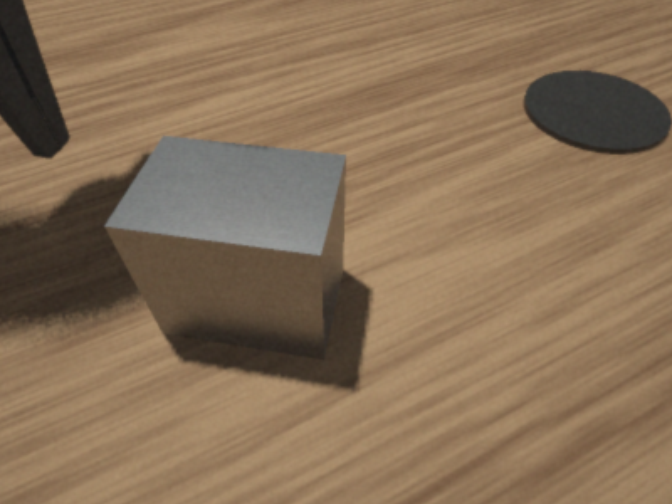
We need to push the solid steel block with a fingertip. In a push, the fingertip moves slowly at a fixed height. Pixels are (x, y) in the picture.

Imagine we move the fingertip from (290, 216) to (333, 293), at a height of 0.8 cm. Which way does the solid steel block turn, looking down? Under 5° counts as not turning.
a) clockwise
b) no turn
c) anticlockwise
a

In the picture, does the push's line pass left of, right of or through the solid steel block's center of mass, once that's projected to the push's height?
Right of it
